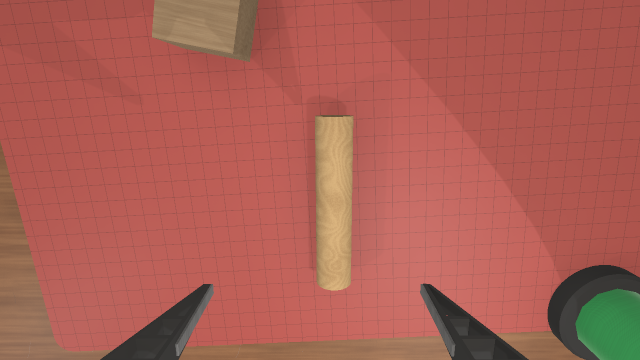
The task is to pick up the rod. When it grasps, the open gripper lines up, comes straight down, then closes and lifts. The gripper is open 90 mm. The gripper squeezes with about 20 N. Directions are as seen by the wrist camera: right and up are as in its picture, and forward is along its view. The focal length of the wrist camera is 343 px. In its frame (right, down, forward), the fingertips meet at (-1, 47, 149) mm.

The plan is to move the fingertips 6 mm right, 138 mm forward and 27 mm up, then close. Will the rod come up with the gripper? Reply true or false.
true

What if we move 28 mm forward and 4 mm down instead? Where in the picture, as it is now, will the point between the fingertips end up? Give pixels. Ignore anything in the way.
(317, 279)

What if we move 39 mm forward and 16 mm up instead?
(317, 236)

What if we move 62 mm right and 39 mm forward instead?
(429, 266)

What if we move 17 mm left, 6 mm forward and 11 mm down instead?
(279, 309)
